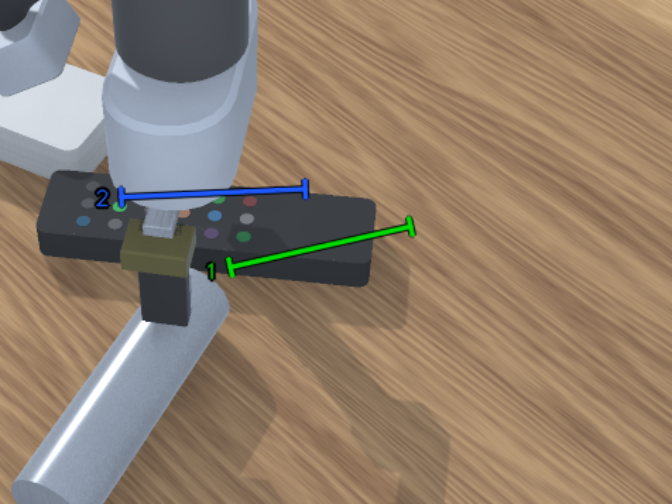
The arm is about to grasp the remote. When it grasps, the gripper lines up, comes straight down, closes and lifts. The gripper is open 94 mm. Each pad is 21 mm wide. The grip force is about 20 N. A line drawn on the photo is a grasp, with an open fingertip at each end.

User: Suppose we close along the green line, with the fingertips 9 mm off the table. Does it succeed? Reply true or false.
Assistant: false
